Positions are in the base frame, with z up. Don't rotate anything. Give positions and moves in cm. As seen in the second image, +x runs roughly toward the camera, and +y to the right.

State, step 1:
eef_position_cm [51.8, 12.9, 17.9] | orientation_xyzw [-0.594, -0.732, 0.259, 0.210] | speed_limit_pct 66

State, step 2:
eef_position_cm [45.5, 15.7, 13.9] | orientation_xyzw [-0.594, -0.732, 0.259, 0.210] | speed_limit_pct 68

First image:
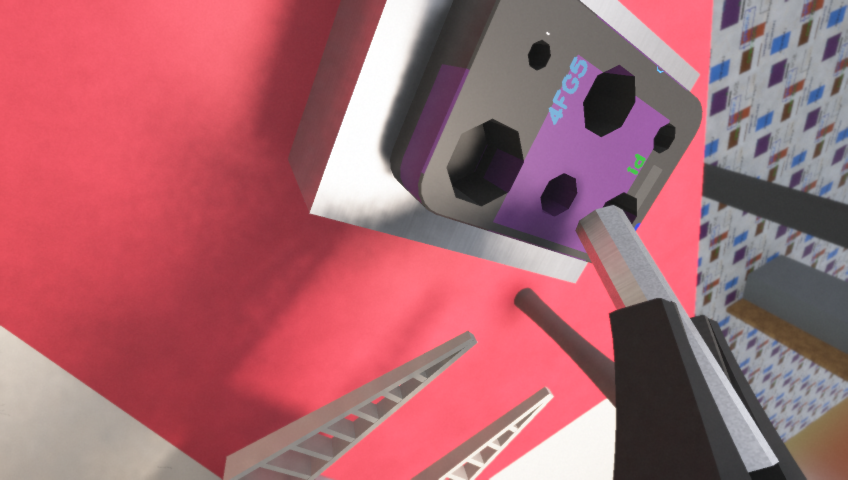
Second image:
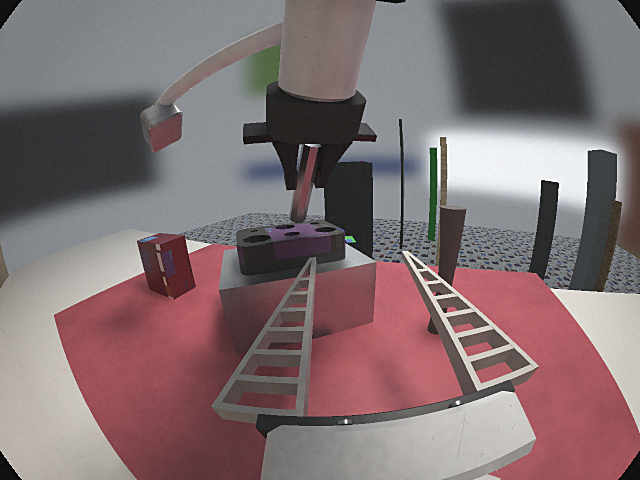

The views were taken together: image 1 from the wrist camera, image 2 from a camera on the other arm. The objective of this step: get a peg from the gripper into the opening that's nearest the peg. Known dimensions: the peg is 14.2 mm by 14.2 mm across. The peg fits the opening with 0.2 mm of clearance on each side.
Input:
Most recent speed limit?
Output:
68%
